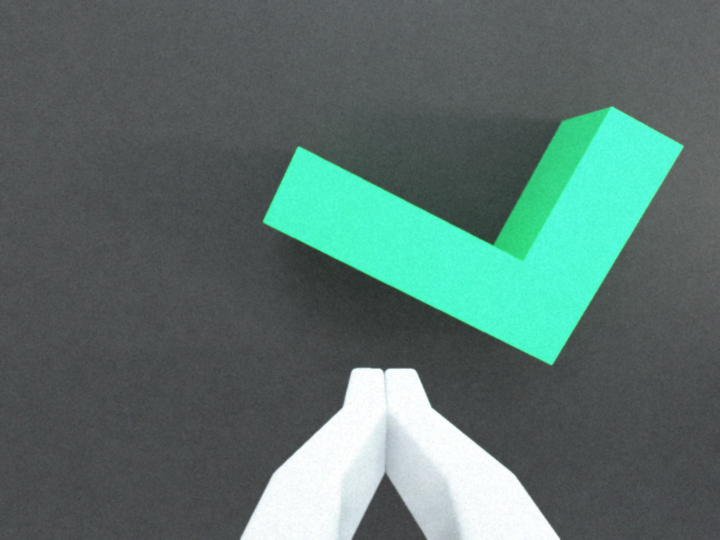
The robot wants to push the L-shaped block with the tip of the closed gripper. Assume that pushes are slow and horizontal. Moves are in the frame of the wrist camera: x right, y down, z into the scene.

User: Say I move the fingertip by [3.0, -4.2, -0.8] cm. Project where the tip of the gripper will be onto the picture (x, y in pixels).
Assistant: [490, 261]

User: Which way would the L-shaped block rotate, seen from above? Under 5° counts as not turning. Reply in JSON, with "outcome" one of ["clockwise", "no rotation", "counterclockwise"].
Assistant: {"outcome": "counterclockwise"}

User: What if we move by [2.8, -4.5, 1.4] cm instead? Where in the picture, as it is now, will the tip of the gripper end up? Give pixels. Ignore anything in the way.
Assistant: [467, 253]

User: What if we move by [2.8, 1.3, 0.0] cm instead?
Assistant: [477, 445]

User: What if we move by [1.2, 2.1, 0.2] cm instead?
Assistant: [421, 469]

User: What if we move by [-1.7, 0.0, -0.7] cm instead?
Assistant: [324, 409]
